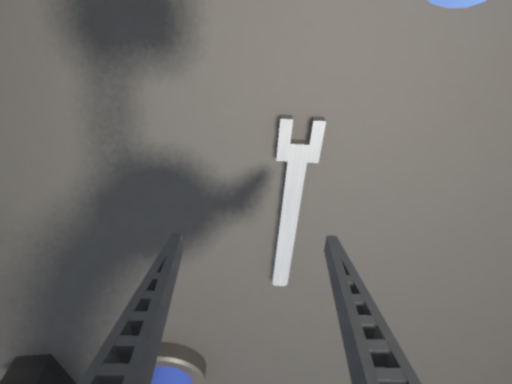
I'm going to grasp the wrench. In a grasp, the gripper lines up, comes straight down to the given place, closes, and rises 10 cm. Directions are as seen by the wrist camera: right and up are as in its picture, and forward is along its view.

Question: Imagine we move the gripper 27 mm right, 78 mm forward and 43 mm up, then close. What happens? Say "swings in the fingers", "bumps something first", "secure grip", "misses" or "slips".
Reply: misses

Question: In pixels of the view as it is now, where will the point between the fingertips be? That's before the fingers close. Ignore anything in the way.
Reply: (293, 163)

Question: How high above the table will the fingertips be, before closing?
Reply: 11 mm

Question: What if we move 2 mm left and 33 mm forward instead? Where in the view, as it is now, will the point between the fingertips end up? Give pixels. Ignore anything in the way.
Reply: (250, 233)

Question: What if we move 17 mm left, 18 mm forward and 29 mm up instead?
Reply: (221, 179)

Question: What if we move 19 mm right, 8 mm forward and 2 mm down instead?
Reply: (292, 244)

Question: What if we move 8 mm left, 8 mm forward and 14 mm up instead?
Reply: (238, 210)

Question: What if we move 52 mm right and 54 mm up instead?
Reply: (365, 126)

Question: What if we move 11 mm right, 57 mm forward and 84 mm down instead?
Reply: (271, 360)

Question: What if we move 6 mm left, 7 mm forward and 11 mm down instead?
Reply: (241, 263)

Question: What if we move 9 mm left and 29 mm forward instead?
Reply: (238, 234)
